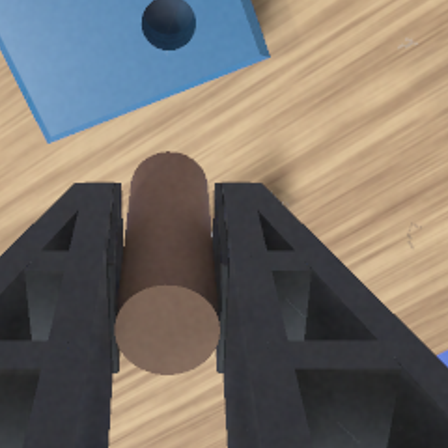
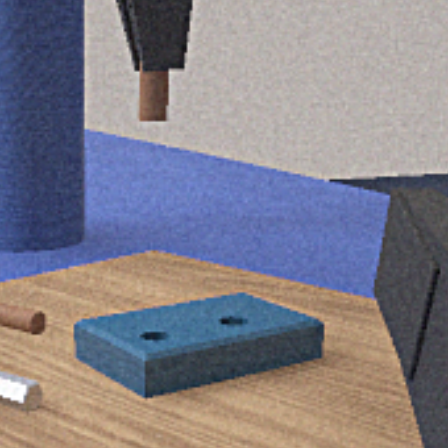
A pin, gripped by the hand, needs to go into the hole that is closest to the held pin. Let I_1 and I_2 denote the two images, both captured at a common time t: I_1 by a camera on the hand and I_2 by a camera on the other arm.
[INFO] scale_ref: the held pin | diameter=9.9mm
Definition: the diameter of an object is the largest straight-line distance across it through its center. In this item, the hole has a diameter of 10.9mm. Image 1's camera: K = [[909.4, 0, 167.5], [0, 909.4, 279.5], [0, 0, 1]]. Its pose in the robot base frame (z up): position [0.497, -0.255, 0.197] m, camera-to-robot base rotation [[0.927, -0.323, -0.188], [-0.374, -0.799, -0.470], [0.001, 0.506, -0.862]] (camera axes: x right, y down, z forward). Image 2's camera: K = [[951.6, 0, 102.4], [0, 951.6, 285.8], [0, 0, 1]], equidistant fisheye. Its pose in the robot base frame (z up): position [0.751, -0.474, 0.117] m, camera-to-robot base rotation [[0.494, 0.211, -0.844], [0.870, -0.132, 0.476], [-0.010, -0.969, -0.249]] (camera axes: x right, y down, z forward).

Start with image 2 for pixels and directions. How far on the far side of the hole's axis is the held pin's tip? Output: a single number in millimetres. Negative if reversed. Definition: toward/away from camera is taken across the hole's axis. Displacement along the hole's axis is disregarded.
0
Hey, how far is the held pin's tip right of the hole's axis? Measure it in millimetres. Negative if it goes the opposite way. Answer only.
-1
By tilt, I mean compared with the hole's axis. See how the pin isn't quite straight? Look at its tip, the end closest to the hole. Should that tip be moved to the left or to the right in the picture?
Right
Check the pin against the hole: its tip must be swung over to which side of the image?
Right
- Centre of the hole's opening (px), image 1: (168, 23)
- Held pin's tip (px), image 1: (169, 188)
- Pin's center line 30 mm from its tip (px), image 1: (167, 305)
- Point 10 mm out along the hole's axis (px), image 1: (168, 37)
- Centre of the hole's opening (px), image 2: (155, 336)
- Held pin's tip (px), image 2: (152, 120)
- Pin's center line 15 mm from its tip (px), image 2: (154, 76)
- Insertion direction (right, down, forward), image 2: [0.01, 0.97, 0.25]
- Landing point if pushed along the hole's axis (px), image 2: (152, 336)
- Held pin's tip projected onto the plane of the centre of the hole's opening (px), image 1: (168, 28)
